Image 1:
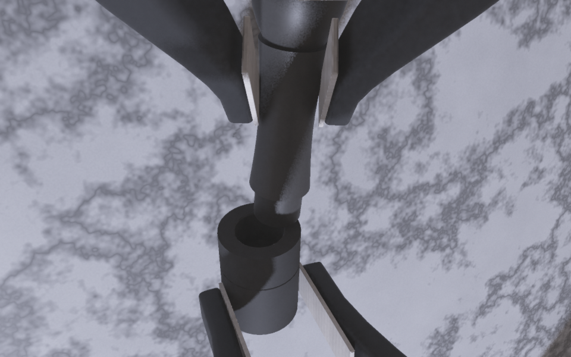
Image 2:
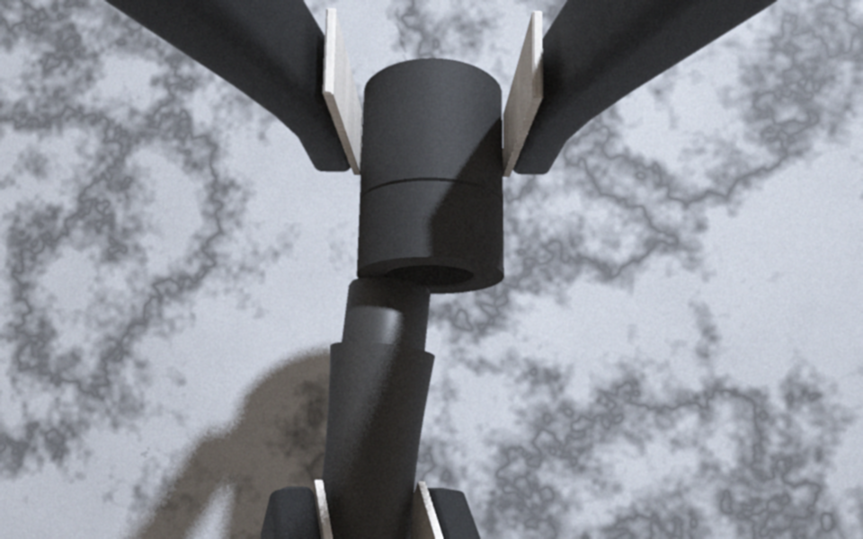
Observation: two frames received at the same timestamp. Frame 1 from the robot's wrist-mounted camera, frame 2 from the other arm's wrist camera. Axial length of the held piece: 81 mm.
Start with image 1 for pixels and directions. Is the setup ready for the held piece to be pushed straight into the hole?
Not yet. Swing the held piece's tail end 4° left, pivoting on its leading end. Shift the held piece 4.8 mm left and 5.8 mm toward the camera. Then guide it straight in.
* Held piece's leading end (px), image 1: (276, 213)
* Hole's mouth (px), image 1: (259, 229)
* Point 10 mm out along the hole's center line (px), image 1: (258, 200)
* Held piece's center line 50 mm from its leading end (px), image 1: (294, 39)
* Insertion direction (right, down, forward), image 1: [-0.02, 0.80, 0.60]
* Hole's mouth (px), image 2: (430, 277)
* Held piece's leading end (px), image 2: (390, 287)
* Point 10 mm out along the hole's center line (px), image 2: (429, 341)
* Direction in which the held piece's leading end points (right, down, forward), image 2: [0.09, -0.96, 0.25]
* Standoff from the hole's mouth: 0.7 mm
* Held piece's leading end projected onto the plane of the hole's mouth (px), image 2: (390, 283)
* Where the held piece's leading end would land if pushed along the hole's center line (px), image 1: (276, 214)
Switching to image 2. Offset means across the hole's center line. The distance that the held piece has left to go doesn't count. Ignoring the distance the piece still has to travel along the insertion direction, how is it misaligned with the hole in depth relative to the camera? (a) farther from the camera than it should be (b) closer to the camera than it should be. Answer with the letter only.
a
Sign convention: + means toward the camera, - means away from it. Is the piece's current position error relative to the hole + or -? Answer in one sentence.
The error is -.
